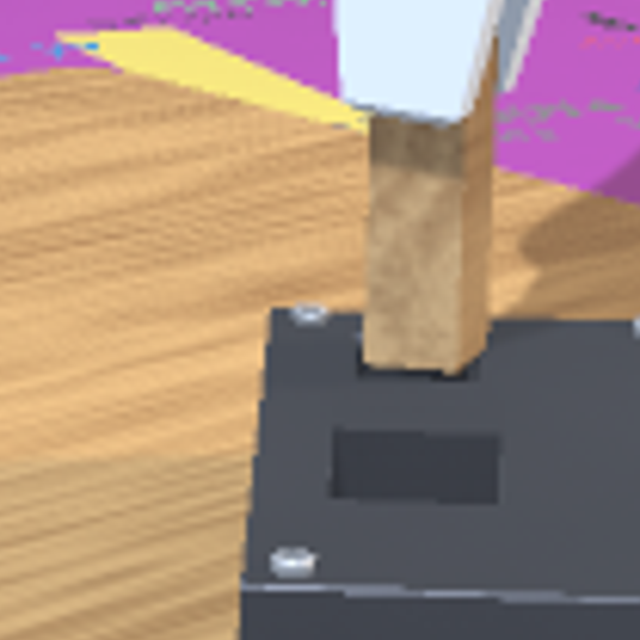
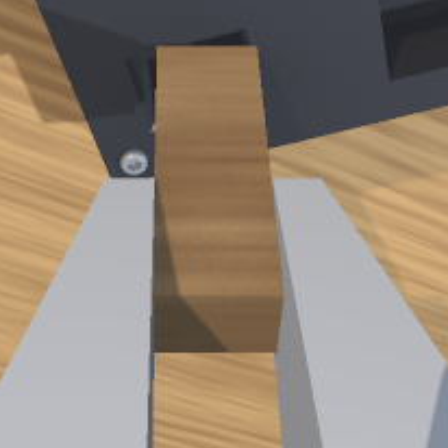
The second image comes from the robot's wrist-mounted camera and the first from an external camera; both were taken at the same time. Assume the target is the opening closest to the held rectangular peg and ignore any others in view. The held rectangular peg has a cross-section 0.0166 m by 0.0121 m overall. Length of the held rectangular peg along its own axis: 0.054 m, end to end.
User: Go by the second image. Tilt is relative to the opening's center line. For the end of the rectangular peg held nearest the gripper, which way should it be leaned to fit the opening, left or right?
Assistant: right

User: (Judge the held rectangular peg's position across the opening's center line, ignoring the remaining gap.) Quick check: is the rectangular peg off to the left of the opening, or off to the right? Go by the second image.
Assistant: It's off to the right.

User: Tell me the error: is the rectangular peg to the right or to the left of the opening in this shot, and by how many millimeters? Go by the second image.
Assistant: To the right, 2 millimeters

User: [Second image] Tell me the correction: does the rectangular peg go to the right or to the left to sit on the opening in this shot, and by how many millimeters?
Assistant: To the left, 2 millimeters

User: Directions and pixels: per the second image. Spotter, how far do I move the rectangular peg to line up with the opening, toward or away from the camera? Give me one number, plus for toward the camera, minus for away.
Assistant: -2 mm

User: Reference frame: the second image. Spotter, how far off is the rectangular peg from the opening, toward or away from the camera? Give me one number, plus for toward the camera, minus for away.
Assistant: +2 mm

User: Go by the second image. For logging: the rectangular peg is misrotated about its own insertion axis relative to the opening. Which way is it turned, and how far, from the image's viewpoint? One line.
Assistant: clockwise 15 degrees

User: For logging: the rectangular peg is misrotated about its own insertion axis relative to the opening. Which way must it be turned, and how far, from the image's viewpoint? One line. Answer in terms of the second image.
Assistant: counterclockwise 15 degrees
